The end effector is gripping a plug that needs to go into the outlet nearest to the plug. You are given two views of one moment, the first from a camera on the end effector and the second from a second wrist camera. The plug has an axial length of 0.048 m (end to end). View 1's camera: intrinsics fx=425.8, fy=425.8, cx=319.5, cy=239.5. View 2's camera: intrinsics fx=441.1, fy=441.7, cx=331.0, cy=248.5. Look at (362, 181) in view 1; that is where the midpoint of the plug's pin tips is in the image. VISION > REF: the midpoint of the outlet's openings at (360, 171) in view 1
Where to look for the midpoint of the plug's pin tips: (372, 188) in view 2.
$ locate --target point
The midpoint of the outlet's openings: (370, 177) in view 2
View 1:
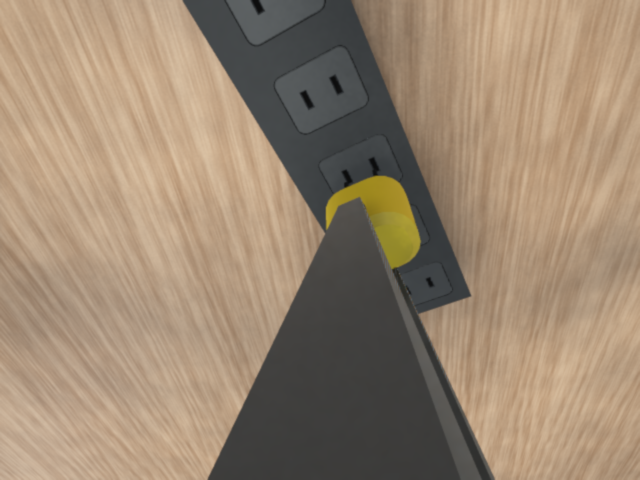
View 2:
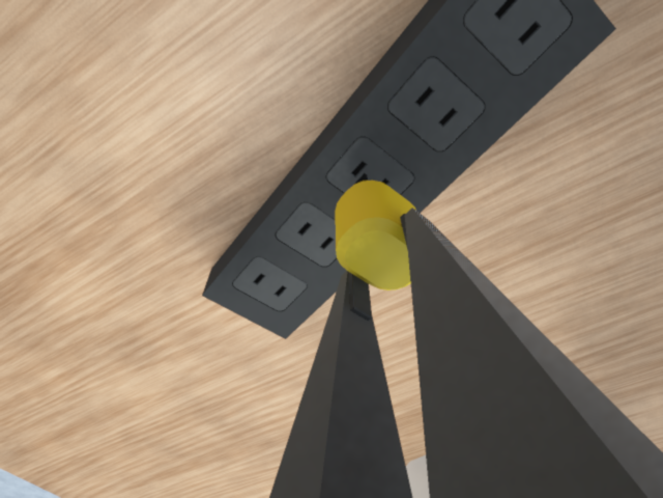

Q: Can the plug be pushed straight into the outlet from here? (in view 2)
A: Yes. It's lined up and straight, so guide it straight in.
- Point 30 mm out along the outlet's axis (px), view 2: (376, 215)
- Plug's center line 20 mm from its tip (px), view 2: (376, 214)
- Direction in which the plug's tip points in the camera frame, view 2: [0.00, -0.59, 0.81]
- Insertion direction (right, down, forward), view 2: [0.00, -0.59, 0.81]
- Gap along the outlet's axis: 8.9 mm
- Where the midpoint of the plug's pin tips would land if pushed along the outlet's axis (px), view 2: (370, 177)
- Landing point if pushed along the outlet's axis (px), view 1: (360, 171)
